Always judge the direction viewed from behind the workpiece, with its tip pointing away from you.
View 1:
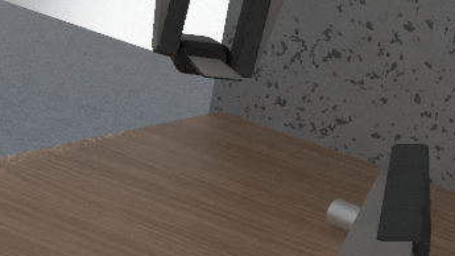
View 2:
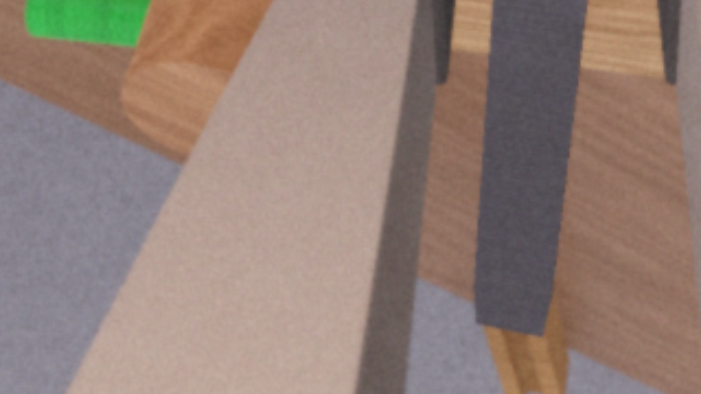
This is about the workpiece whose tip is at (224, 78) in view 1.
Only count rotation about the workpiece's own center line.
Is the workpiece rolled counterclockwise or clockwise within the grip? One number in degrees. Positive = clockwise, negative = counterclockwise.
10

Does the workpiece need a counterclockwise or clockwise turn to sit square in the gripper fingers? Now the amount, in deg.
Counterclockwise, 10°
